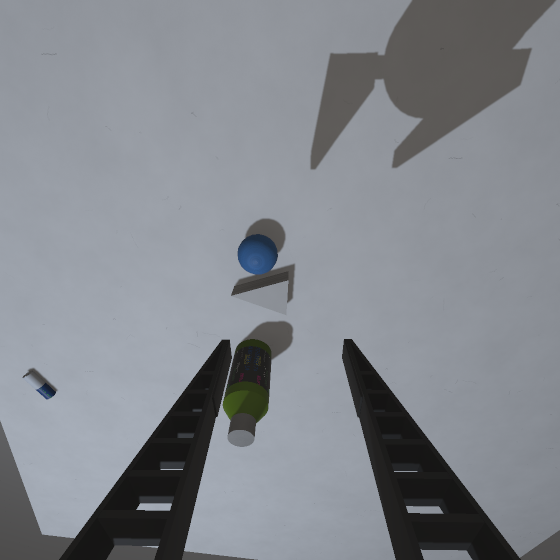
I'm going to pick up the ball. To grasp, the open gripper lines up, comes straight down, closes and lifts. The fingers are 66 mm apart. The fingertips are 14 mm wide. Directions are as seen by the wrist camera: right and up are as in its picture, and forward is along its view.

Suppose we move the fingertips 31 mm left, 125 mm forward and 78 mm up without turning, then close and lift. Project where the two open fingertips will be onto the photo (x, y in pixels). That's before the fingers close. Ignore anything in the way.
(222, 243) and (285, 243)

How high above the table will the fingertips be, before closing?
33 mm

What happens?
It slips out of the fingers as they lift.
